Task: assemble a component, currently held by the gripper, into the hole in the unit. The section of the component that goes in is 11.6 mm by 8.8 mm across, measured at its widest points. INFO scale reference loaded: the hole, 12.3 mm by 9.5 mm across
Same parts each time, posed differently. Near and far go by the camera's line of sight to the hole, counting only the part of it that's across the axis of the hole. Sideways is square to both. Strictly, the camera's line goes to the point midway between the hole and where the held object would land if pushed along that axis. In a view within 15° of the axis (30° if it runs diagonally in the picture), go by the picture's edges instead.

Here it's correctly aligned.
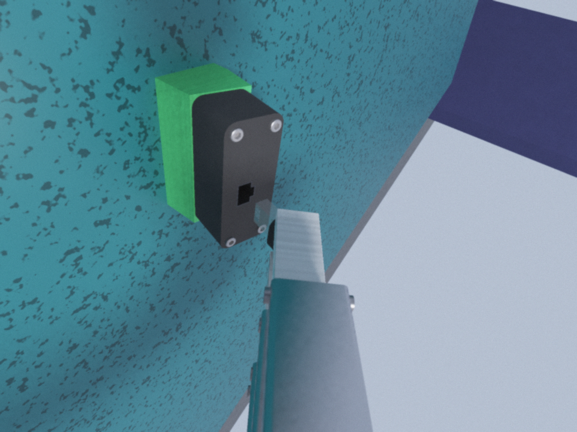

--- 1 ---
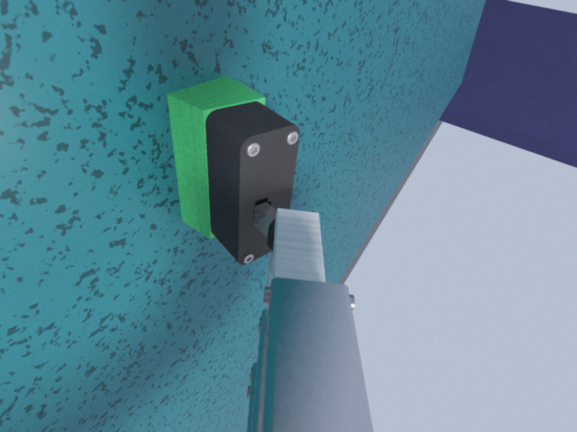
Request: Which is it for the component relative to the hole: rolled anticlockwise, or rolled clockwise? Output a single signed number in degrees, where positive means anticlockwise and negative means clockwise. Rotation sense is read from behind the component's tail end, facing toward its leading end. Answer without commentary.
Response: -1.3
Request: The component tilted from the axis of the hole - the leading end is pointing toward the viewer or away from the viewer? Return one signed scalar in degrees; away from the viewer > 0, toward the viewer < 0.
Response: 2.3
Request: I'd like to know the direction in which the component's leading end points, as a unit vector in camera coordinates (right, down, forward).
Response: [-0.63, -0.51, 0.58]

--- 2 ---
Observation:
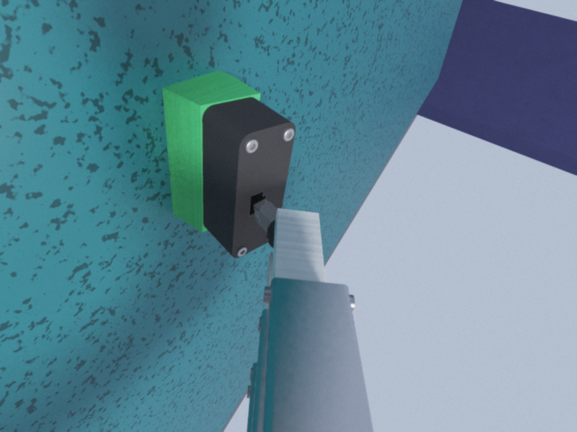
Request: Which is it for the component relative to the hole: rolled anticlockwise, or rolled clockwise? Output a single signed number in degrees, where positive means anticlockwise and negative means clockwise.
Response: 12.5
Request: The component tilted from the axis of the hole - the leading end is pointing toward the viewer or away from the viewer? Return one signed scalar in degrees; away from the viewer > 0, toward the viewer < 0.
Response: 1.9
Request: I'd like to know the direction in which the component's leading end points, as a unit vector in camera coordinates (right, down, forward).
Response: [-0.63, -0.58, 0.52]

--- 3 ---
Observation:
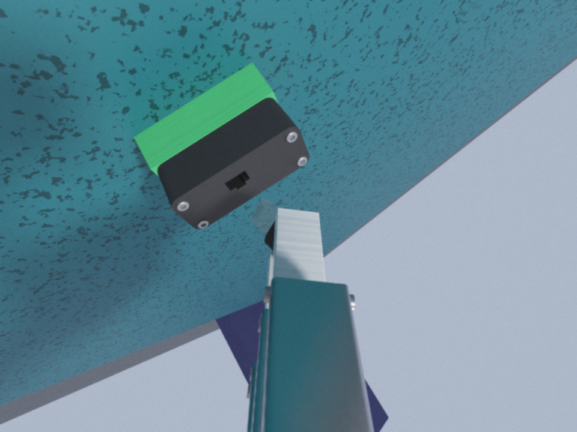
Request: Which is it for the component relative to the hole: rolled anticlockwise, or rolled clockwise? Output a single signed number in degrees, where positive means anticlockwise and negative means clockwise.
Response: 28.4
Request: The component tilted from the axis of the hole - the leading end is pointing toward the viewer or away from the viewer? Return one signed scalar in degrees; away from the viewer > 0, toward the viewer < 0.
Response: 0.6
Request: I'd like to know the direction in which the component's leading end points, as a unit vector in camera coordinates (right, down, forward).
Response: [-0.63, -0.58, 0.52]

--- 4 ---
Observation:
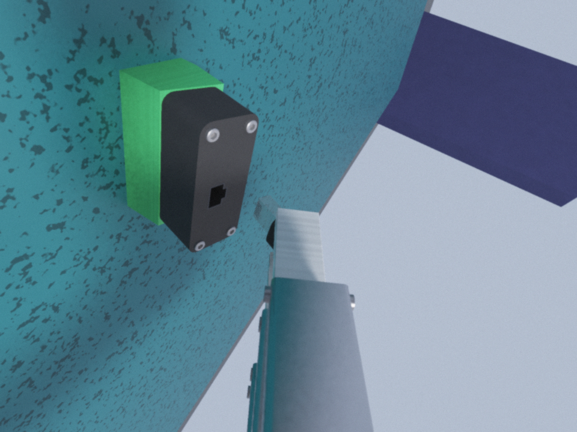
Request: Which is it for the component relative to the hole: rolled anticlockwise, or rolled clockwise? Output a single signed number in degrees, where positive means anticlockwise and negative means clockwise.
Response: -0.5
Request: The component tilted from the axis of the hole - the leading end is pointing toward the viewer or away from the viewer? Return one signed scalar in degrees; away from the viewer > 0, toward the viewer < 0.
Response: 0.8
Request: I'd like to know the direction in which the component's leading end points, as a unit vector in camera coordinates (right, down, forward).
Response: [-0.60, -0.66, 0.44]
